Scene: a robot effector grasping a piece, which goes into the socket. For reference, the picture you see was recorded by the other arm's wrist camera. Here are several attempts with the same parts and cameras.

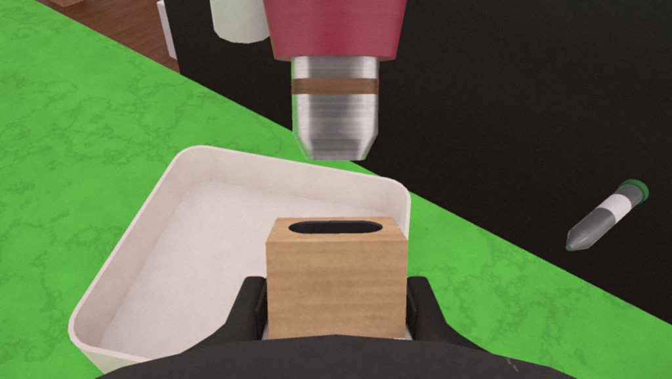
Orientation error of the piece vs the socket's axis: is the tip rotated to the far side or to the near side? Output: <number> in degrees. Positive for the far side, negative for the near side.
0
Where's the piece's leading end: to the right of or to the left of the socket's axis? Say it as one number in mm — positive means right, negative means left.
0.0
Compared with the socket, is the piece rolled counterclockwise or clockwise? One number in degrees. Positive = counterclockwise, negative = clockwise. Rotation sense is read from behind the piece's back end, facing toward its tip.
0
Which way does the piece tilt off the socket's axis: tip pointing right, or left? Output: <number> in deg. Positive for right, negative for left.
0
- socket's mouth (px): (335, 226)
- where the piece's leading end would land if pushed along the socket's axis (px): (335, 226)

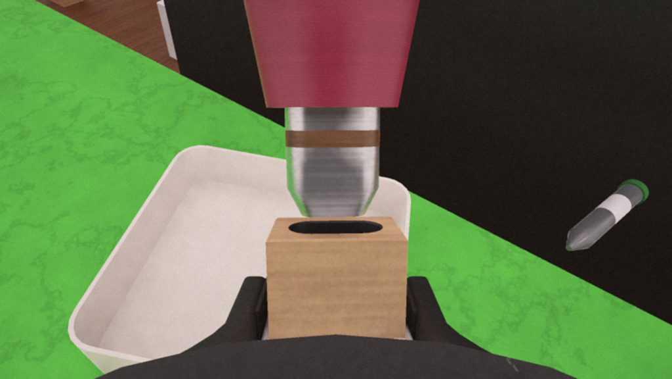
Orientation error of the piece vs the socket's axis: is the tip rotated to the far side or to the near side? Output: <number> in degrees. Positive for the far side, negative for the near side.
0
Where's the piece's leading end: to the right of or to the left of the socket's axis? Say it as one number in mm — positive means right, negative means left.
-0.5
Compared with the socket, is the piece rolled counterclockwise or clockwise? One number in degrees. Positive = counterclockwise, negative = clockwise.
+2
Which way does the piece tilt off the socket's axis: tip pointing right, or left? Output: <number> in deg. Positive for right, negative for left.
0
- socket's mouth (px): (335, 226)
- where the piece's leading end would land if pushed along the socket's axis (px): (333, 238)

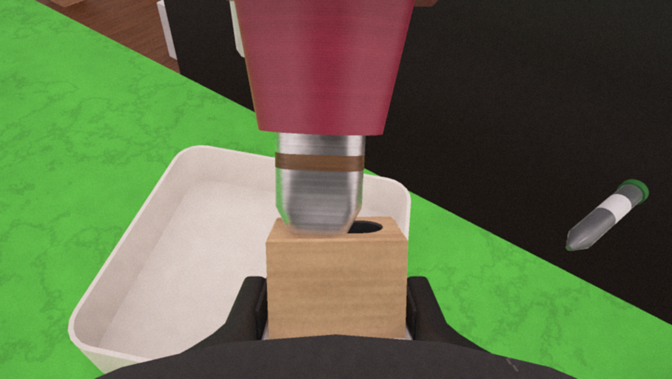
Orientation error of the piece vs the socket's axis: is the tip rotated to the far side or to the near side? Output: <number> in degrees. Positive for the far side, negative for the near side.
+2
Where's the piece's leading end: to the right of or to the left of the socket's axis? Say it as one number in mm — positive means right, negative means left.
-3.3
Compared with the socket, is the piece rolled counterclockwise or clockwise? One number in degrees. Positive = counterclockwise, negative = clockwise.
-3
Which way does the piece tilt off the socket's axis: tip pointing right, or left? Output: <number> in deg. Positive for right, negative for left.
-2
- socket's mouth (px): (335, 226)
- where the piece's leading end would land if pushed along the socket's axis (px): (317, 232)

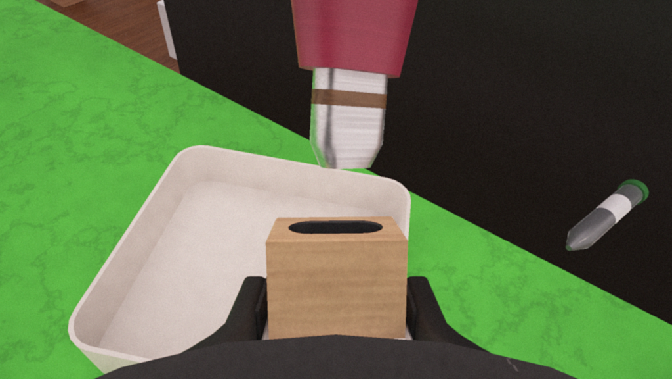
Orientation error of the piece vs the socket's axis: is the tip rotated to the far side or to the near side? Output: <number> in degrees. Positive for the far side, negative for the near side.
+1
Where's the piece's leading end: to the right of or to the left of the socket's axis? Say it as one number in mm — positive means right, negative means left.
+1.9
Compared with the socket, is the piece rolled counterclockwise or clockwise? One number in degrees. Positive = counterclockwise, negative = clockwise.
+31
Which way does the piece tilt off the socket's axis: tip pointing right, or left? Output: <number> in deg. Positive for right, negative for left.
-4
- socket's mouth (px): (335, 226)
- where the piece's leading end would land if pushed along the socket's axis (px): (345, 221)

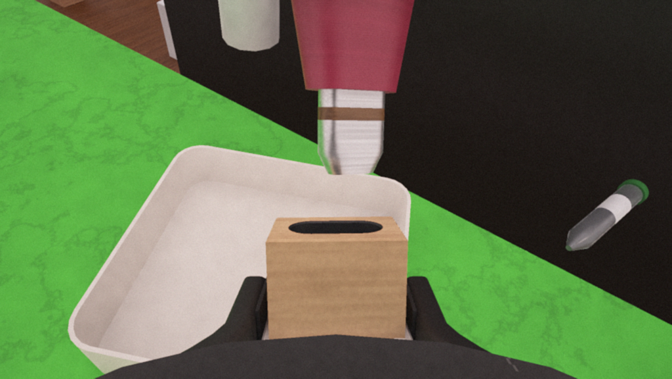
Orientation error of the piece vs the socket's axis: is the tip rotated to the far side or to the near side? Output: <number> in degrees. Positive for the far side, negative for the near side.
-1
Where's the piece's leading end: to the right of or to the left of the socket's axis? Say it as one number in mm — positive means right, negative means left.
+3.0
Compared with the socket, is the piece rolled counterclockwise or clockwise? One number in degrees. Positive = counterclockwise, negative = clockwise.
+26
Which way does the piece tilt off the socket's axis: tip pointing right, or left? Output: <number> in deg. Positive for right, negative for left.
-1
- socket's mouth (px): (335, 226)
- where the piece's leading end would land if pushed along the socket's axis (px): (350, 208)

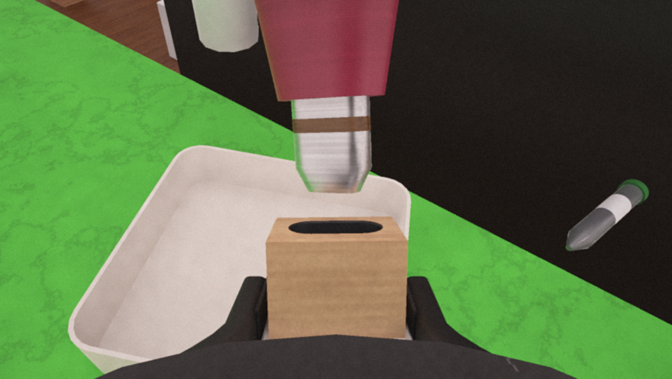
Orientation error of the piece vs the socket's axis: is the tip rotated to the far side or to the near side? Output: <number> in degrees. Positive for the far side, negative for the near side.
0
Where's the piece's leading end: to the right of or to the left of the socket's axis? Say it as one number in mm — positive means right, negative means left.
-0.3
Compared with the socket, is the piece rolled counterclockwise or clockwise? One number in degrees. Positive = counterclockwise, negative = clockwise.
-25
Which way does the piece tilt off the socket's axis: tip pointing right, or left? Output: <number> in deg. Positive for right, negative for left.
+3
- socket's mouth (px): (335, 226)
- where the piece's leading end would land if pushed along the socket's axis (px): (334, 221)

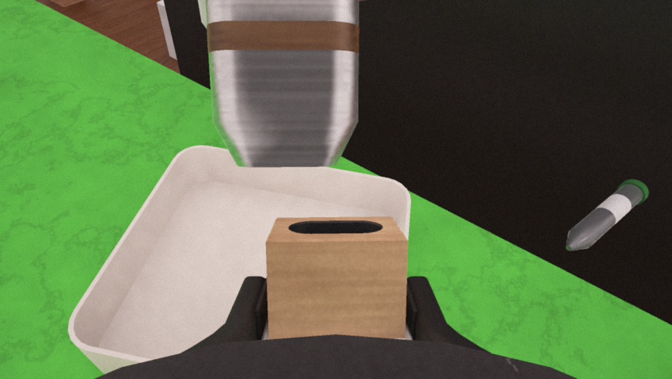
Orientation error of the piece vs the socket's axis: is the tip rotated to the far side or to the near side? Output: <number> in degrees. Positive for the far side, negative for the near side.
0
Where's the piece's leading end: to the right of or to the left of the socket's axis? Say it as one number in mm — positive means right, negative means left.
-6.7
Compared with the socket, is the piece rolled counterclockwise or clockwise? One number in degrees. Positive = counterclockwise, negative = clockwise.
0
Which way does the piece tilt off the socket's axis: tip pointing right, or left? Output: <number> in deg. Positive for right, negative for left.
0
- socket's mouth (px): (335, 226)
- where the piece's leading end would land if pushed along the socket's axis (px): (290, 298)

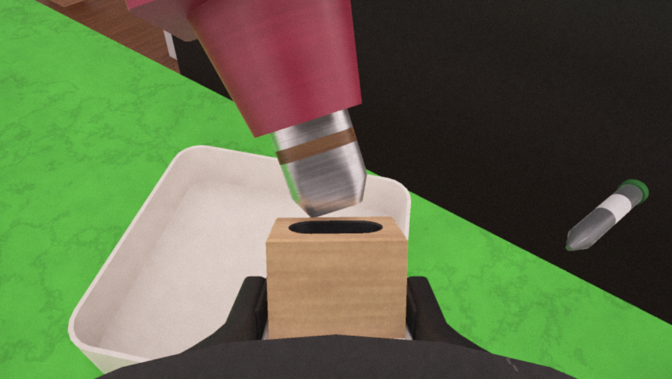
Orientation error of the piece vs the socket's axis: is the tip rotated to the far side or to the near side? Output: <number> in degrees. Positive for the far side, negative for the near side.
0
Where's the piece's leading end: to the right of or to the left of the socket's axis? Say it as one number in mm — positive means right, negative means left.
+0.1
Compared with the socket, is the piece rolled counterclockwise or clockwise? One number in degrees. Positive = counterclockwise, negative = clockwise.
0
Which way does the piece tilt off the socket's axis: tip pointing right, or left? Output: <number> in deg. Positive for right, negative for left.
+17
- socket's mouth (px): (335, 226)
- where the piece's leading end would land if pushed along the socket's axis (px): (336, 222)
